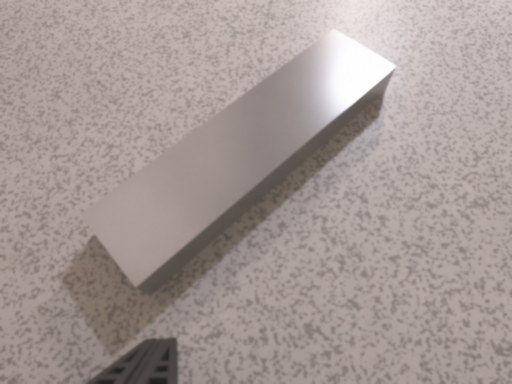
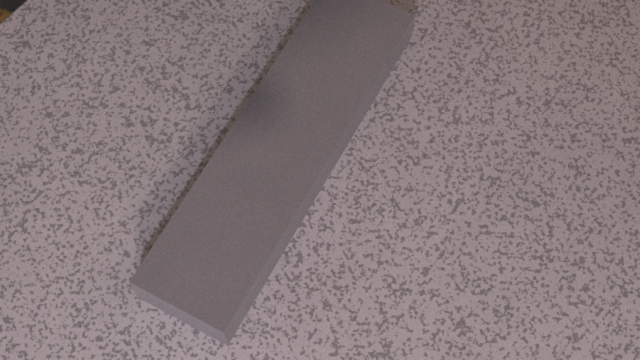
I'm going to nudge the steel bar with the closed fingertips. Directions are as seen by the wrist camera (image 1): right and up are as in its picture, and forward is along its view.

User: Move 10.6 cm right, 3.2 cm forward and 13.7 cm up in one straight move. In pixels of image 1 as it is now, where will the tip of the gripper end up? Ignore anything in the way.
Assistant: (406, 23)

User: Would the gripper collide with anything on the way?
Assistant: No
